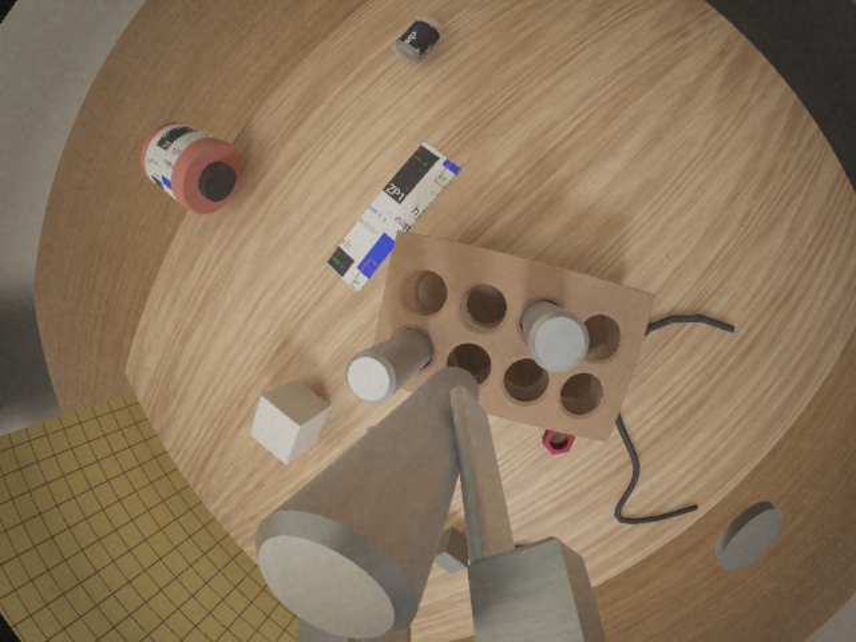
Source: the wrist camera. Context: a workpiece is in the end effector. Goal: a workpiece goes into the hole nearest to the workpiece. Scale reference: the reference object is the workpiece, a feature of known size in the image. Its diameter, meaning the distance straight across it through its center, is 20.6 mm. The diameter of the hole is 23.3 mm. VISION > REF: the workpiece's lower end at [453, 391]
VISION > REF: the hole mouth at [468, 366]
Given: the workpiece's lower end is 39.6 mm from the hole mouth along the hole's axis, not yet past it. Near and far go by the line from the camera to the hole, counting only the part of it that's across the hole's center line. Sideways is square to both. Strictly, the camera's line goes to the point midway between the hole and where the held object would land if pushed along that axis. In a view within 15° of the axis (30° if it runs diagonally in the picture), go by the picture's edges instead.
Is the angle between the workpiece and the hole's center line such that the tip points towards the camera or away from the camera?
Away
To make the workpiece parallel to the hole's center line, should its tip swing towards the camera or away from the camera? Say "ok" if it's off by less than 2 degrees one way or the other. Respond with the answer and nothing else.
Towards
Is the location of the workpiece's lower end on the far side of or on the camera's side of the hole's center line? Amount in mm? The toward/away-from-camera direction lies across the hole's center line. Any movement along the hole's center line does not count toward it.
0.9 mm to the far side
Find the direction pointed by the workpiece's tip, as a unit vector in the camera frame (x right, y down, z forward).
[0.17, -0.01, 0.99]
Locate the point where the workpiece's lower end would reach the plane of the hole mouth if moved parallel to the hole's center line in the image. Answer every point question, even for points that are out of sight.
[466, 367]
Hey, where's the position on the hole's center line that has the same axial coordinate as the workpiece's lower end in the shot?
[455, 390]
